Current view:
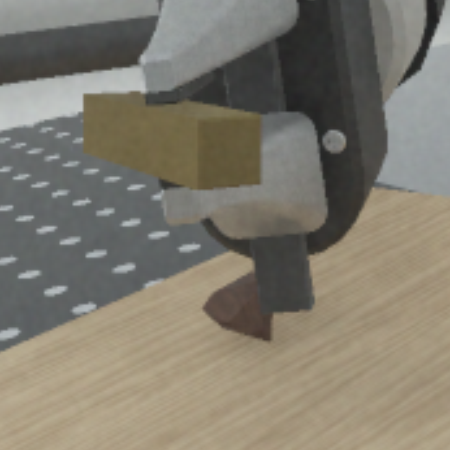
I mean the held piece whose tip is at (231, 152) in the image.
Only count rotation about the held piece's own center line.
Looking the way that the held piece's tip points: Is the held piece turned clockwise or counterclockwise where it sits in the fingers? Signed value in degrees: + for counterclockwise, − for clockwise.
10
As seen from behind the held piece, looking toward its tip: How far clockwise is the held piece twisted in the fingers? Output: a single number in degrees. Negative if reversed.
-10
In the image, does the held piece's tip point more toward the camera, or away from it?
Toward
